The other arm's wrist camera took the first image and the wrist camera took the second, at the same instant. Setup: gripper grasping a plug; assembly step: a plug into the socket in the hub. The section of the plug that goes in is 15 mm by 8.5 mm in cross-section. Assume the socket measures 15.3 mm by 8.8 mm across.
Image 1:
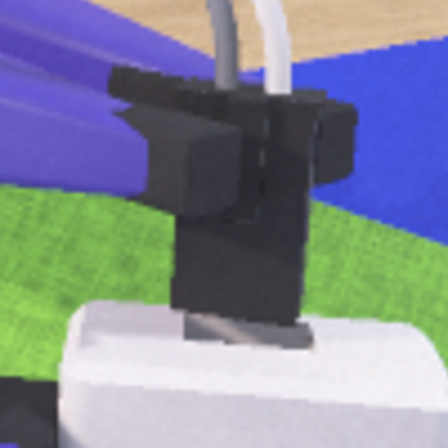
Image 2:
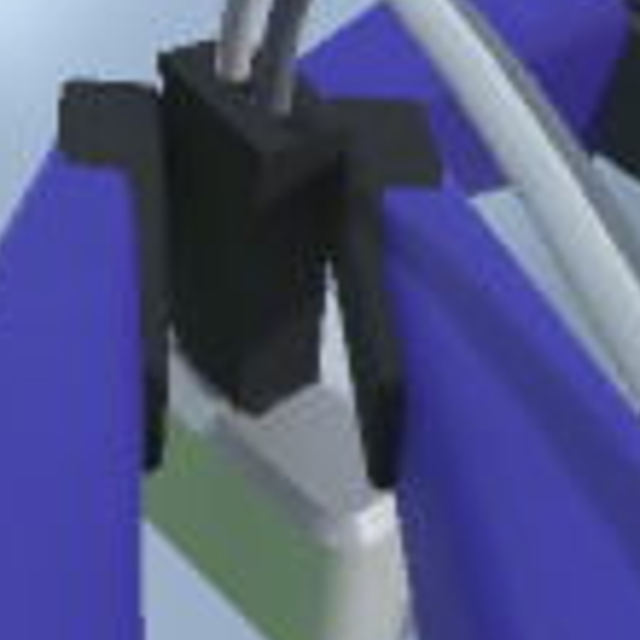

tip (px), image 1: (236,307)
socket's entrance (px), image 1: (248,331)
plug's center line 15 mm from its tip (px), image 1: (245,187)
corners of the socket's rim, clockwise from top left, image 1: (183,313), (309,322), (317,351), (184,340)
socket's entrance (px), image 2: (229,348)
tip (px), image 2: (230,344)
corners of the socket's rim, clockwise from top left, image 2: (139,320), (206,283), (323,377), (254,420)
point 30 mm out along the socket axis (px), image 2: (253,66)
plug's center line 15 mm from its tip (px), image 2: (241,204)
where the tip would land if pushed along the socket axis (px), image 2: (228,364)
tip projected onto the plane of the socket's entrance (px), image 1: (235,325)

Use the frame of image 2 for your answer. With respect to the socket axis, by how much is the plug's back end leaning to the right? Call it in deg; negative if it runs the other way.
0.0

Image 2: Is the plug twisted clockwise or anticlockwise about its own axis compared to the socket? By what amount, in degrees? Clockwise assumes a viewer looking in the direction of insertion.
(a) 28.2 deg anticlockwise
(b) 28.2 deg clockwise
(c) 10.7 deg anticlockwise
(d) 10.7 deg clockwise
d

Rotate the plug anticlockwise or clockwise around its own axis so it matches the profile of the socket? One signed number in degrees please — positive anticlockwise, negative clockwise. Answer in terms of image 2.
10.7

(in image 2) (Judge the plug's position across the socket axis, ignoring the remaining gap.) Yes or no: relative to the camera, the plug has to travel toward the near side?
No

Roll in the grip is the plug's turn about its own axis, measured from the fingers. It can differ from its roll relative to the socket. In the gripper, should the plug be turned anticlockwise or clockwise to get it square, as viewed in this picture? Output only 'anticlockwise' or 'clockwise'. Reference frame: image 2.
clockwise

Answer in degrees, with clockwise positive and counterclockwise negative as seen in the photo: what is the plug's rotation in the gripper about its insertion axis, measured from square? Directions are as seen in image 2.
-30.5°
